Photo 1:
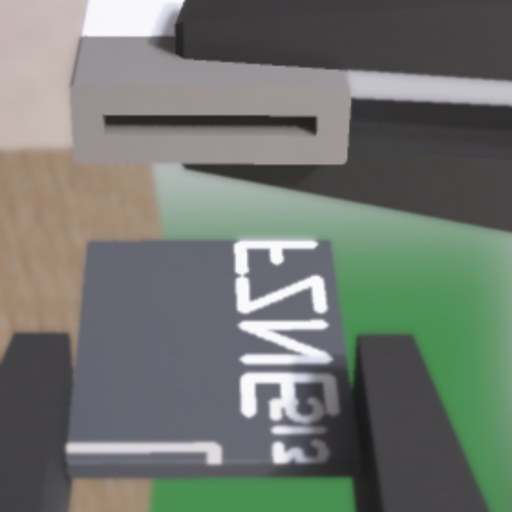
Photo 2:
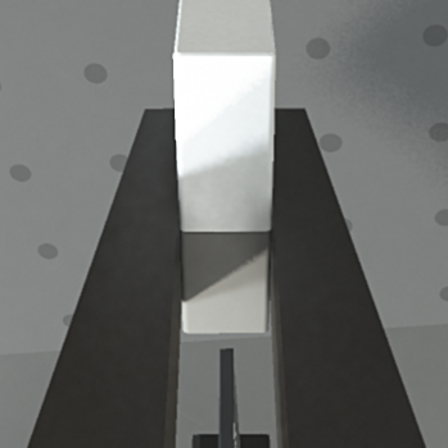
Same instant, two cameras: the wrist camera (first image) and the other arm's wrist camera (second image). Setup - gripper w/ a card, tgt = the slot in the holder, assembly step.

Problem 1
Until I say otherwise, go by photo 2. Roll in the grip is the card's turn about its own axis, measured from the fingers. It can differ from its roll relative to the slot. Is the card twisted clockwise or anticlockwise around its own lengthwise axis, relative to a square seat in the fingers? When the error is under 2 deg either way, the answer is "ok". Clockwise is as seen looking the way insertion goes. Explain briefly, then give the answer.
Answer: Across its leading end, its midline runs from [219, 404] to [233, 403]
Square in the fingers, that would run from [219, 404] to [233, 403]
So it's rolled about 0°
Answer: ok
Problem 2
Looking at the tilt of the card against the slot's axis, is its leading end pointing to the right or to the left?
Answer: left
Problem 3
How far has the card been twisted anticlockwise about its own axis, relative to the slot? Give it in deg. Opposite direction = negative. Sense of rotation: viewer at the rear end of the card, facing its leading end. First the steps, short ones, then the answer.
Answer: Across its leading end, its midline runs from [219, 404] to [233, 403]
Matched to the slot, that would run from [219, 404] to [233, 403]
So it's rolled about 0°
Answer: 0
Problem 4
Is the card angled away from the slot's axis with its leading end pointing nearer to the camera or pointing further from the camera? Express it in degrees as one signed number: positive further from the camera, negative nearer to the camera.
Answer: 1
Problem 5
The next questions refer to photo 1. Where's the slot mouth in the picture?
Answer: [210, 125]
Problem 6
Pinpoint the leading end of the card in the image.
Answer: [208, 247]
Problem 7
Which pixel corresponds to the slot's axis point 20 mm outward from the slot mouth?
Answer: [209, 213]
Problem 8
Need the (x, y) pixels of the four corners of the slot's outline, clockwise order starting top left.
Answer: [102, 114], [317, 115], [316, 135], [103, 134]
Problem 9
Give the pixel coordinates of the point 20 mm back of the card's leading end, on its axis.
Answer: [211, 376]
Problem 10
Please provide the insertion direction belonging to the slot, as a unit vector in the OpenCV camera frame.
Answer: [0.01, -0.59, 0.81]
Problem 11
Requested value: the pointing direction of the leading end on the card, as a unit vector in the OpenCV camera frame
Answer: [-0.01, -0.63, 0.77]
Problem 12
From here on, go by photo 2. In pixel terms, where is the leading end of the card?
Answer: [226, 403]
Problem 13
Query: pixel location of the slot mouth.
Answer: [225, 250]
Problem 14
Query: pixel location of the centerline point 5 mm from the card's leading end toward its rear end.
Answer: [228, 429]
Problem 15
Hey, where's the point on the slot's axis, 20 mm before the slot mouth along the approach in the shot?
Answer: [226, 368]
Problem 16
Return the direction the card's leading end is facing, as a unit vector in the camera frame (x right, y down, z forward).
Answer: [-0.06, -0.88, -0.48]
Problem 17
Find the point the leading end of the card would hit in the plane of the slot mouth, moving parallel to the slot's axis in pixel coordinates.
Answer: [225, 250]
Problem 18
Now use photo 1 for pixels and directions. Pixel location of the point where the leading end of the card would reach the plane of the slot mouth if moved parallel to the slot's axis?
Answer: [210, 125]
